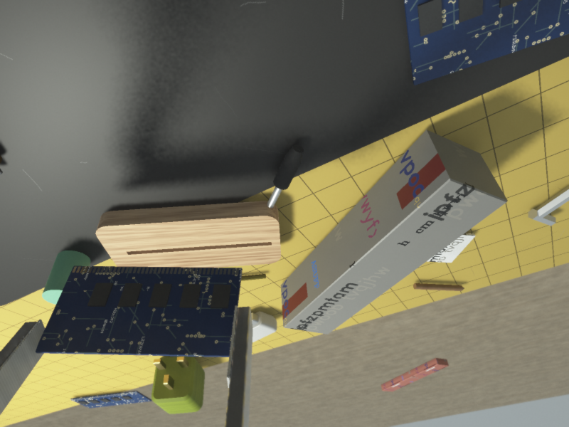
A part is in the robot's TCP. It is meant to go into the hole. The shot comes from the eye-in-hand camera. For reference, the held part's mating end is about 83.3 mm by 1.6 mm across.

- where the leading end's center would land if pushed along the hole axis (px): (165,222)
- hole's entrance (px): (199,248)

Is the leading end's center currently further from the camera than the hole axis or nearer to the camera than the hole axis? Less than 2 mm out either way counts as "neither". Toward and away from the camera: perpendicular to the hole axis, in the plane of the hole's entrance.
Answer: nearer
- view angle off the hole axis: 55.1 degrees
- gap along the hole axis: 28.4 mm
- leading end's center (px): (157,267)

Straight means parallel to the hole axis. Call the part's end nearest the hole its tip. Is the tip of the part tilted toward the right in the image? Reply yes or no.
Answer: yes

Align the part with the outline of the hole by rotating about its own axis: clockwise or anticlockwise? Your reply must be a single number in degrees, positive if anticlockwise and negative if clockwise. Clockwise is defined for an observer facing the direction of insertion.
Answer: 0.0
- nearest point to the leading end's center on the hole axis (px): (195,291)
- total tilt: 5.3 degrees
